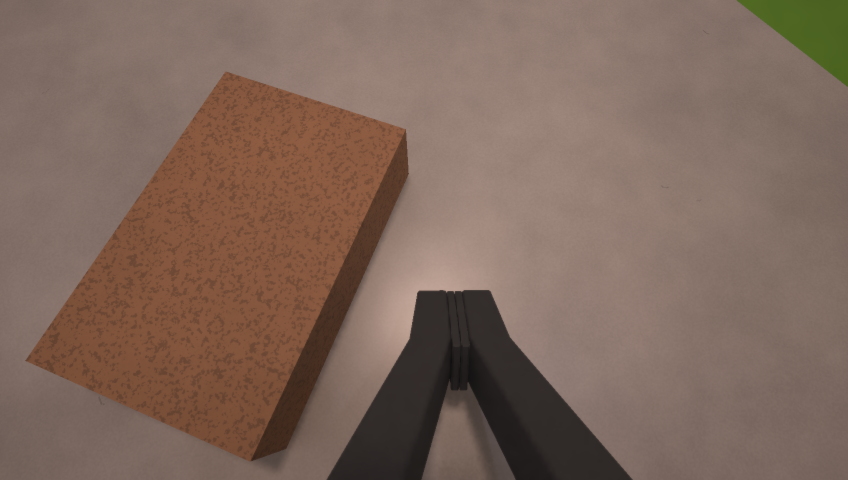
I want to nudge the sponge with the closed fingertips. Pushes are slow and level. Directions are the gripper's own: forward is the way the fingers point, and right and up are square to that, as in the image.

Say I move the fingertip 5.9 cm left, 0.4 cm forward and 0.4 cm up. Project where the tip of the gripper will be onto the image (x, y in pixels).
(272, 296)

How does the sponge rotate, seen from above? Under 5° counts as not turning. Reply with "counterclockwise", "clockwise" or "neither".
clockwise

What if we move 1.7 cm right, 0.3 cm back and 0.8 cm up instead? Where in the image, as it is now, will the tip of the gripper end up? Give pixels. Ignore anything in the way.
(508, 294)

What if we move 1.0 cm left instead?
(422, 311)

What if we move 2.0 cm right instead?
(516, 309)

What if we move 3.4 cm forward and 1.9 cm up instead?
(448, 216)
